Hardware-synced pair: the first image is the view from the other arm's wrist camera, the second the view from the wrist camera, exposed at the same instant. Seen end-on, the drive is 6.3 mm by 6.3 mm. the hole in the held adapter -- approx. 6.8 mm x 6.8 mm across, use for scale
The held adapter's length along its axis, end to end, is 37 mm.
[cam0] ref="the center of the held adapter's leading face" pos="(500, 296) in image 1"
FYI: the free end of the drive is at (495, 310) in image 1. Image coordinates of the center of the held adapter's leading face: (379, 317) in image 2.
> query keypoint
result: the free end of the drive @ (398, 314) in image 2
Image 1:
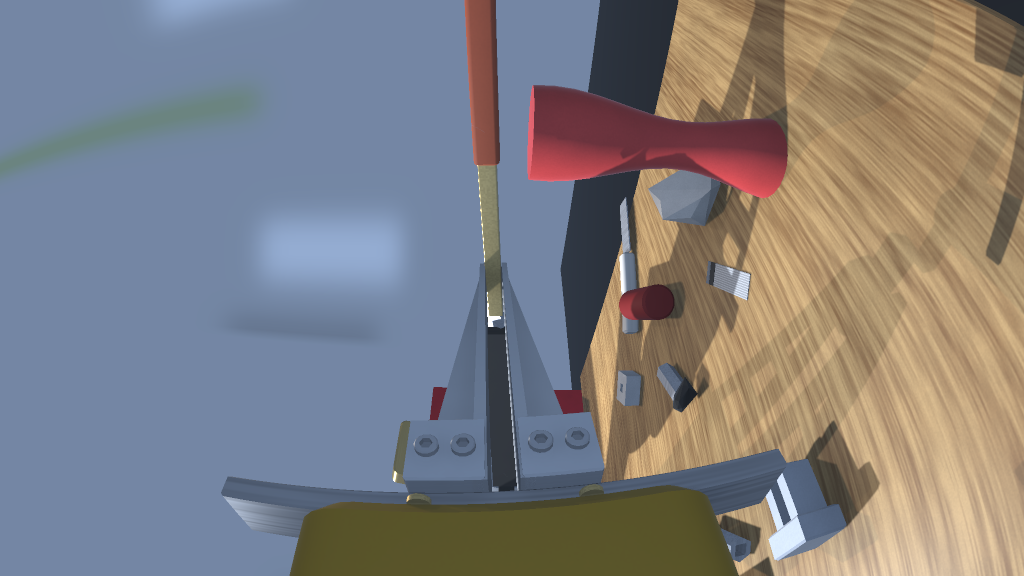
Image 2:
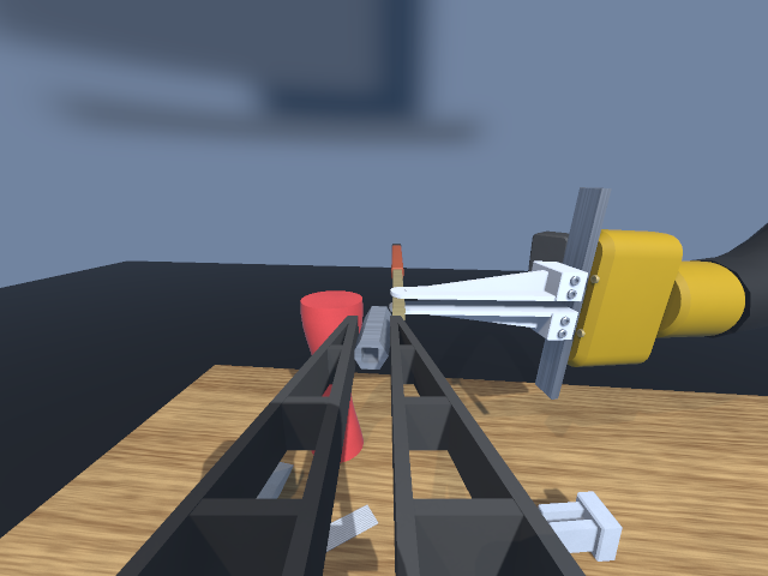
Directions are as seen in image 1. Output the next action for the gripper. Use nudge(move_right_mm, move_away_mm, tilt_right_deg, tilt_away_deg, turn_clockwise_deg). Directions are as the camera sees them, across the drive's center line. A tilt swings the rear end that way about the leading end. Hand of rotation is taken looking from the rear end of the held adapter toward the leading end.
nudge(-2.3, -9.6, 0, -3, 0)
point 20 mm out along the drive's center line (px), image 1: (497, 339)
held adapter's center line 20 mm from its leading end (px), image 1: (501, 323)
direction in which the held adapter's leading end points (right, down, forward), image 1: [0.00, -0.70, -0.71]
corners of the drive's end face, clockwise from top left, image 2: (392, 308), (405, 308), (405, 320), (392, 320)
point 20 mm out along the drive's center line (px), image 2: (399, 332)
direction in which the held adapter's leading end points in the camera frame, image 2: [0.08, -0.30, 0.95]
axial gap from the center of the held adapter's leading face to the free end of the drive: 0.5 mm
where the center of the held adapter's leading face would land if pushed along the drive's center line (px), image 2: (379, 317)
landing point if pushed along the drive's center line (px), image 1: (500, 295)
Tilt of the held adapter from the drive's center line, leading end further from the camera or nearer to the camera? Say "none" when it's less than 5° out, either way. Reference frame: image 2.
none
